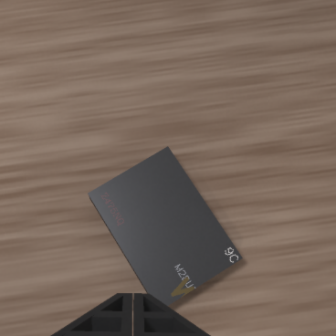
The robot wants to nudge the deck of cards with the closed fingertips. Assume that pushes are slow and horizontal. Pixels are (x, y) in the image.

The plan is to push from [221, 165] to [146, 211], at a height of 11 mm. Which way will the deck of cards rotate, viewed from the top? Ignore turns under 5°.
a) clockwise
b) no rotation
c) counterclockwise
c
